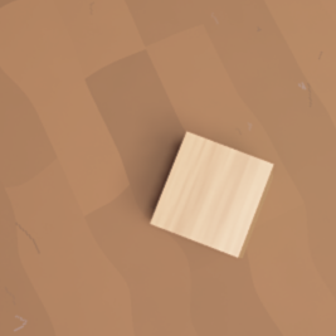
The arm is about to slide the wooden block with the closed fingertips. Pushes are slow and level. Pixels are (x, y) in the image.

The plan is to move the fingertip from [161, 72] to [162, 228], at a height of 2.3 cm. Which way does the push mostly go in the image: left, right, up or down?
down

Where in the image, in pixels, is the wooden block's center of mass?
[216, 199]

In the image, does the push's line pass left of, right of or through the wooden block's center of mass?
Left of it

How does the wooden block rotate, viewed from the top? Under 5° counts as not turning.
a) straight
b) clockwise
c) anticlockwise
c
